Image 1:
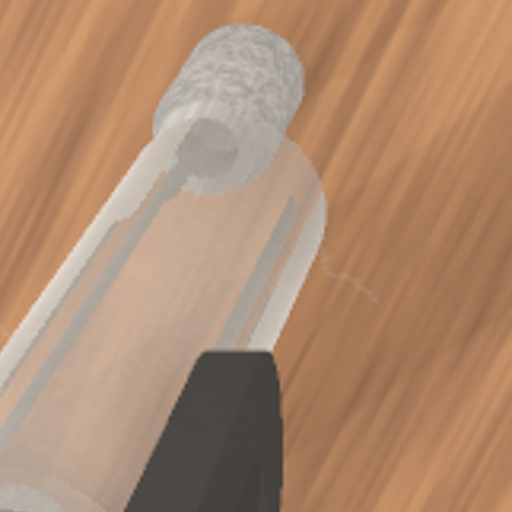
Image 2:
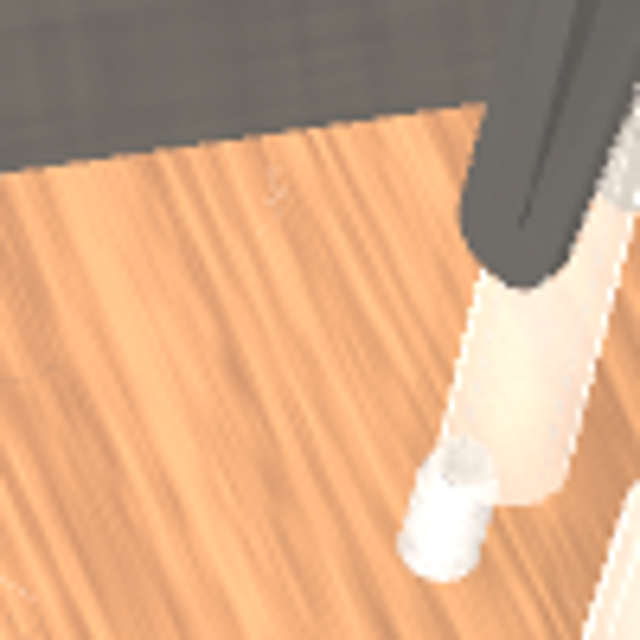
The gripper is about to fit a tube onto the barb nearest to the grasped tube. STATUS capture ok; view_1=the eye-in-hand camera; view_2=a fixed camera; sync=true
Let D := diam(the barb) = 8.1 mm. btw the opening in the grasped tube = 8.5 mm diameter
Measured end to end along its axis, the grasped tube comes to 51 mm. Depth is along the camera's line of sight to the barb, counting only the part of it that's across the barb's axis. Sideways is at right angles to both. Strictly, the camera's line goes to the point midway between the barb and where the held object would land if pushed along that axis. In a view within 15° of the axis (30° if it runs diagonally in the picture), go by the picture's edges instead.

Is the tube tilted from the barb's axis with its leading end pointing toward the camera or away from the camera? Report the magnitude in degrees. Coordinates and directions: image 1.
Away, 1°
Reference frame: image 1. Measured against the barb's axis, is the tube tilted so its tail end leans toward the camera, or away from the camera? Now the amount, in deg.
Toward, 1°
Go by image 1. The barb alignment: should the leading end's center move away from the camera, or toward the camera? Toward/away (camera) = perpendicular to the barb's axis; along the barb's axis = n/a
Toward
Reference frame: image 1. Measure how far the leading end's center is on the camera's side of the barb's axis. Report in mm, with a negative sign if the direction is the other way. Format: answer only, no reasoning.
-2
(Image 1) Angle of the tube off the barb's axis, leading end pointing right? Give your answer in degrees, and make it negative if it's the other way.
1
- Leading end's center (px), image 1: [226, 207]
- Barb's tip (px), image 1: [206, 148]
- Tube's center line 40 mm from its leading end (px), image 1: [64, 490]
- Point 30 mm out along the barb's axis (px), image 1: [92, 347]
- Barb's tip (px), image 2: [463, 462]
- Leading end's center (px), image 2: [502, 459]
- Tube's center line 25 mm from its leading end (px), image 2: [546, 285]
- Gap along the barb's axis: 2 mm
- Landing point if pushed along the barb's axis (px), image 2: [498, 474]
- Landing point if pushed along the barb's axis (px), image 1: [233, 194]
